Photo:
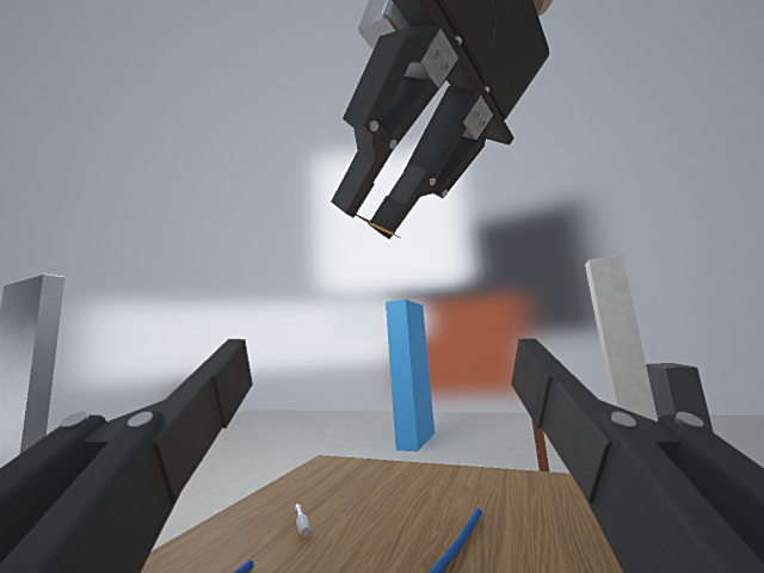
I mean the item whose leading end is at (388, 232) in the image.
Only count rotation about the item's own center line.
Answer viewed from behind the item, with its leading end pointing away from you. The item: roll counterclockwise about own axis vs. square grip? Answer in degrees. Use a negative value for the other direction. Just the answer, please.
-5

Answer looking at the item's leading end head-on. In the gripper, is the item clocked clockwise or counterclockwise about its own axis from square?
counterclockwise

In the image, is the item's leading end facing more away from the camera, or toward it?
toward

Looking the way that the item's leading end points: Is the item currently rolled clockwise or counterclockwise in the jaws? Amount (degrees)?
clockwise, 5 deg
